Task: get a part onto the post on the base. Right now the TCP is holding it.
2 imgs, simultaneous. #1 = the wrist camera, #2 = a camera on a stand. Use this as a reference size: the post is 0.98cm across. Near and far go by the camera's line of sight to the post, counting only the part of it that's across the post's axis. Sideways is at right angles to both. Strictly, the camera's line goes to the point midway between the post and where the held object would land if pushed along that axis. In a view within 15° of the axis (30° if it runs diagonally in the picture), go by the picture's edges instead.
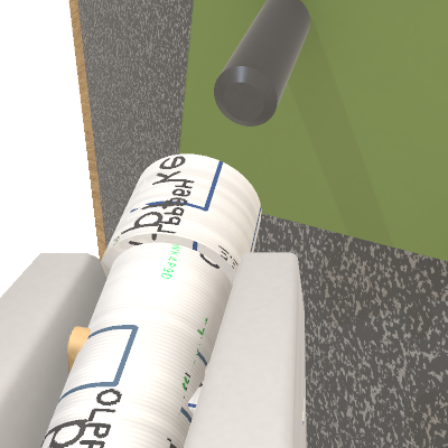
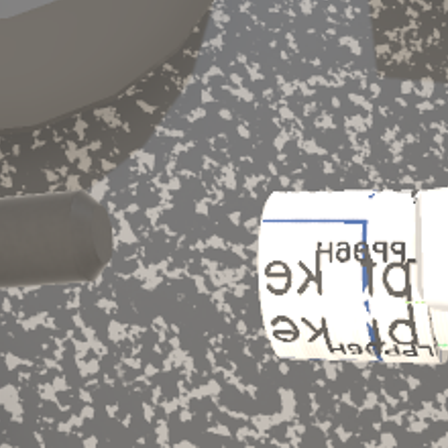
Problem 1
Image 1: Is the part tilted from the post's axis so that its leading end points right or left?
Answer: Left

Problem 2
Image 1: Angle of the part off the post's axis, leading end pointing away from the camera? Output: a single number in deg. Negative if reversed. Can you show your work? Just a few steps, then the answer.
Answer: If it were straight, the part would be seen about 38° from end-on
It's seen about 40° from end-on
Its back end leans 40 - 38 = 2° farther from the camera, so its leading end points closer to the camera
Final answer: -2

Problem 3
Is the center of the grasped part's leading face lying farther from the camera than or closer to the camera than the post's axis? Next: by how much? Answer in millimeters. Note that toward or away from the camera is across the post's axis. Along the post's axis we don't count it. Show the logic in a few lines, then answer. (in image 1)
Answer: Image 1: leading end at (200, 204), post at (243, 102)
Image 2: leading end at (277, 274), post at (102, 233)
Let g be the gap along the axis, d the offset away from image 1's camera, and s the offset to the right in image 1
s ≈ 1.0 mm
In image 1 it looks 14.7 mm out along the axis: 0.47 g + 0.88 d - 0.01 s = 14.7
In image 2 it looks 16.8 mm out along the axis: 0.94 g - 0.23 d + 0.25 s = 16.8
Solving: g = 19.2 mm, d = 6.5 mm
Final answer: Farther, 6.5 mm
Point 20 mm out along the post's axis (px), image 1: (208, 169)
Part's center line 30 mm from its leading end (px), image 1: (138, 388)
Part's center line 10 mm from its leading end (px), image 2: (379, 275)
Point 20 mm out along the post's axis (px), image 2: (287, 217)
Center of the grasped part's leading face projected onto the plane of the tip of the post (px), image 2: (97, 287)
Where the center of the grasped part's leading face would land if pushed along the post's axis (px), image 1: (233, 137)

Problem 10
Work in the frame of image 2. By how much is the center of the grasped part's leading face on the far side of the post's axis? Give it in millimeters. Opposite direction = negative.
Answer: -3.4
